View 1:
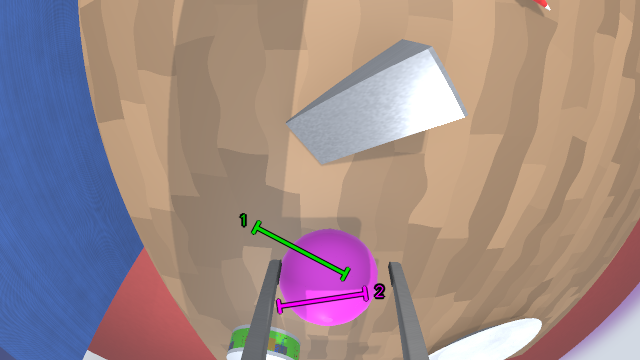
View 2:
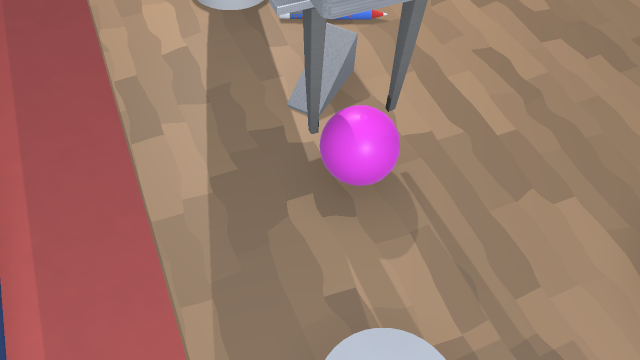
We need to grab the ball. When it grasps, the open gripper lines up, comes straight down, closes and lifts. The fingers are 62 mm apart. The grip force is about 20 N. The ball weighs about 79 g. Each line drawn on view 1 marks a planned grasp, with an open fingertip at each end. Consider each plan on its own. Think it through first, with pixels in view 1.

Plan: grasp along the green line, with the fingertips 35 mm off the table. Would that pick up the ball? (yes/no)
Open fingertips: [256, 227] and [345, 274]
Way in: a finger hits the ball at [344, 311].
Answer: no

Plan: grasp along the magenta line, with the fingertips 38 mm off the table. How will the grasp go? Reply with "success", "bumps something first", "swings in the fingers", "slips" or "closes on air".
Open fingertips: [279, 306] and [365, 293]
Way in: a finger hits the ball at [366, 307].
Answer: bumps something first
